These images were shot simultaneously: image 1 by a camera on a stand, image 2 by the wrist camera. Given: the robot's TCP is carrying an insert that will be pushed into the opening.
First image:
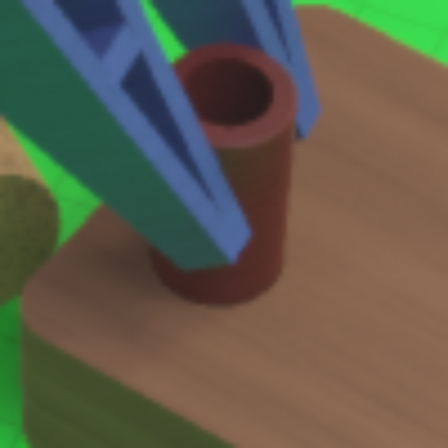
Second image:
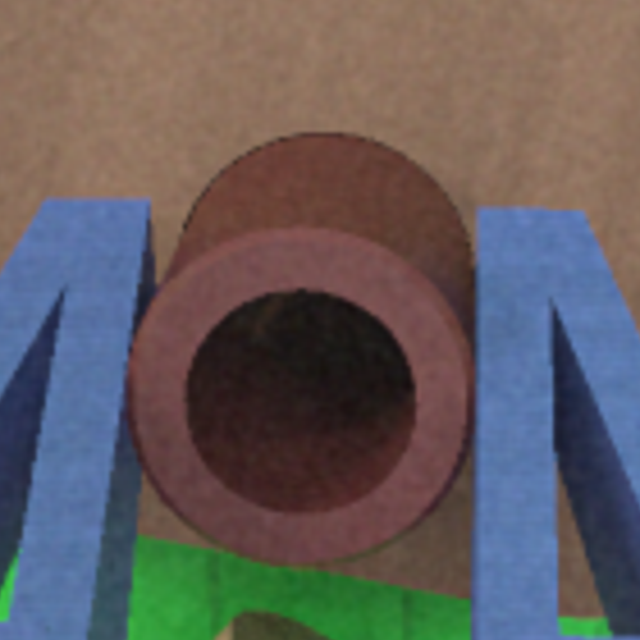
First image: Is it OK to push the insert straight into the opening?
Yes. It's lined up and straight, so slide it straight in.
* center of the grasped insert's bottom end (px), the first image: [217, 254]
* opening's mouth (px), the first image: [217, 255]
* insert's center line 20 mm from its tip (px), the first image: [227, 100]
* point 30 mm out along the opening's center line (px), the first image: [231, 17]
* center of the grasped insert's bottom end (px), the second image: [325, 280]
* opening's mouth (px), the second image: [324, 280]
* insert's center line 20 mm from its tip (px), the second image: [302, 395]
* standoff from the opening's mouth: 0.0 cm
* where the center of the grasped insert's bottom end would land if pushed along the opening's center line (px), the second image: [325, 279]
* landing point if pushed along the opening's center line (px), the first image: [217, 255]
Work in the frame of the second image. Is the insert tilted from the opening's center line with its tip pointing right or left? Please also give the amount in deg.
0°
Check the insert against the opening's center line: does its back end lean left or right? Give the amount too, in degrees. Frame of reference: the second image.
0°
